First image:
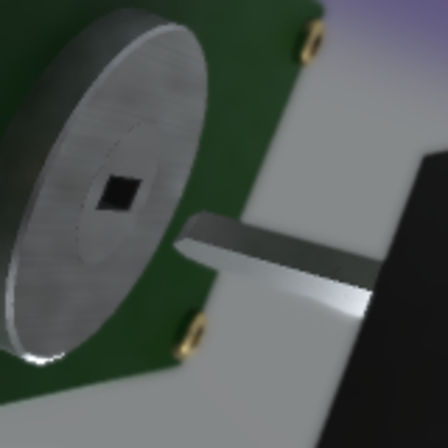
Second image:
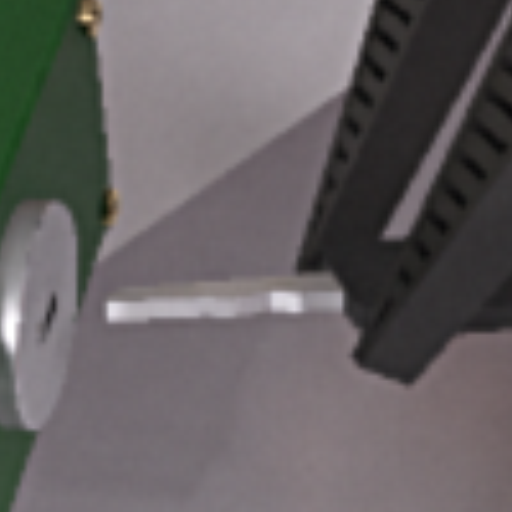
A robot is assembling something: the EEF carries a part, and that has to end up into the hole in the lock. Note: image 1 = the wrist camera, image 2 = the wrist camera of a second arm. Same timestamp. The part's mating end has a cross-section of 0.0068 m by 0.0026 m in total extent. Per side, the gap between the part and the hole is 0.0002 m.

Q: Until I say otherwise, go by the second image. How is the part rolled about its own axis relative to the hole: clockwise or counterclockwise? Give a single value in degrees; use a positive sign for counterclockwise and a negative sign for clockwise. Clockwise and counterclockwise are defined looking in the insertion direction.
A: -22.9
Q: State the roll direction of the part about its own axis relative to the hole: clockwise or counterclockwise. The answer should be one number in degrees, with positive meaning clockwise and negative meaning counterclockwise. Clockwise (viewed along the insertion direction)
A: +22.9
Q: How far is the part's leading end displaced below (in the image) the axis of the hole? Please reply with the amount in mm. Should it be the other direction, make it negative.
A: -2
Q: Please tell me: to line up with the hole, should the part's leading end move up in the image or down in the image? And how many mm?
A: 2 mm down
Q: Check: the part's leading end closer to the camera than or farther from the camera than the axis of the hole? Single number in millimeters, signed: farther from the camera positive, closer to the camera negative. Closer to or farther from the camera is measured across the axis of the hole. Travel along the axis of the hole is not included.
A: 0
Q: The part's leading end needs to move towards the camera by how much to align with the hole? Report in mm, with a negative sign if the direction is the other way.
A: 0
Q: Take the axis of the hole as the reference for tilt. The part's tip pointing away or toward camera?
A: toward
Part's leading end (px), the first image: (187, 237)
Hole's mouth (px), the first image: (119, 193)
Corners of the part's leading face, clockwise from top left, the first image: (189, 217), (201, 230), (185, 256), (172, 244)
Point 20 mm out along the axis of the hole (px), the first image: (333, 280)
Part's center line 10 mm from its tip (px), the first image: (280, 264)
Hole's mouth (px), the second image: (49, 315)
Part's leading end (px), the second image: (106, 307)
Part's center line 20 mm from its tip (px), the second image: (254, 296)
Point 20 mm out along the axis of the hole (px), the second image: (197, 331)
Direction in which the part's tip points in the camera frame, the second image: [-0.97, 0.07, -0.23]
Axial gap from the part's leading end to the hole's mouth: 7 mm
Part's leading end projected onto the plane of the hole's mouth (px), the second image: (51, 302)
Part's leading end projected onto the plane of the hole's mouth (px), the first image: (107, 204)
